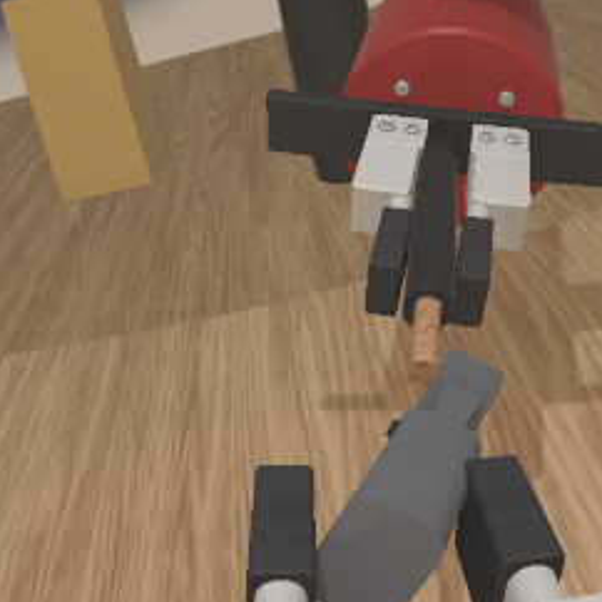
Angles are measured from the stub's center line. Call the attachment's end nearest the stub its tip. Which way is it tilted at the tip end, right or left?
right
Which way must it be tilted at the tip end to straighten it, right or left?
left
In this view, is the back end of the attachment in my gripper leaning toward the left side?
Yes
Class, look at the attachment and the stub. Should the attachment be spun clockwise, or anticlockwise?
anticlockwise
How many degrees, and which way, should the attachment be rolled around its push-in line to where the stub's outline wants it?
18° counterclockwise.
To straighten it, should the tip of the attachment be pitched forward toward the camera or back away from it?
The tip should be pitched forward toward the camera.
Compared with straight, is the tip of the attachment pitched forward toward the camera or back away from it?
The tip is pitched back away from the camera.
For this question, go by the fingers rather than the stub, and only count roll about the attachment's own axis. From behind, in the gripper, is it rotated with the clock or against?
with
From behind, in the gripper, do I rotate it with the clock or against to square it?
against
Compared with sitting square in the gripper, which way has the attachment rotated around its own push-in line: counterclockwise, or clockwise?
It has rotated clockwise, by 26 degrees.
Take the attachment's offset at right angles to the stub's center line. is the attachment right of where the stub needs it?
yes
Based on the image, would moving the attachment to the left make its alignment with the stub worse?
No
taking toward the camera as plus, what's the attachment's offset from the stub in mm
+4.1 mm
